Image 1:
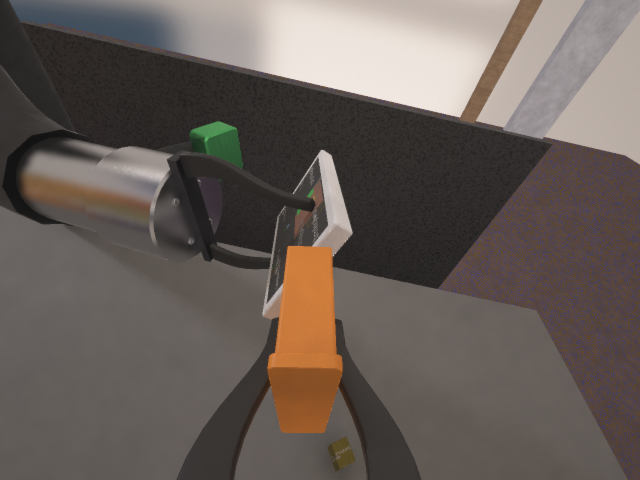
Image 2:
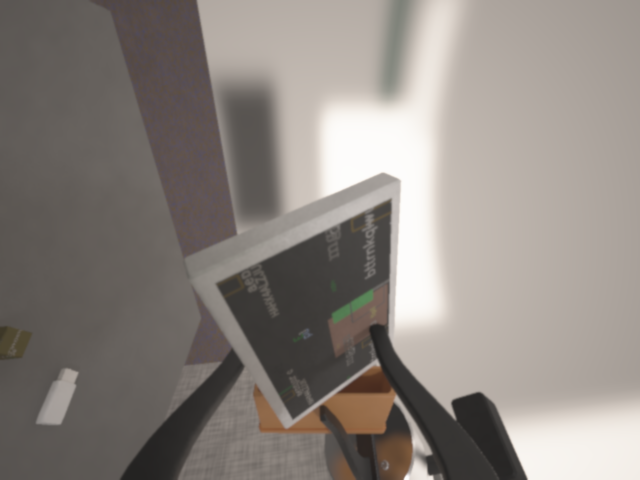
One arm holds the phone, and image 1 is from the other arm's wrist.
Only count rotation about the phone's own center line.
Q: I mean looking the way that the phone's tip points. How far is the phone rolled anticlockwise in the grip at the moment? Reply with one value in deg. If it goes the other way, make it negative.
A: +31.0

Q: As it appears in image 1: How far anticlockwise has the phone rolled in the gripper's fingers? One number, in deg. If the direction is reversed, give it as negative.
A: -31.0

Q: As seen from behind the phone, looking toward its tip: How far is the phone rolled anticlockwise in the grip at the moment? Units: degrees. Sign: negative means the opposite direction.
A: +31.0

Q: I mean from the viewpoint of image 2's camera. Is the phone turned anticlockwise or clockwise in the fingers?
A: anticlockwise
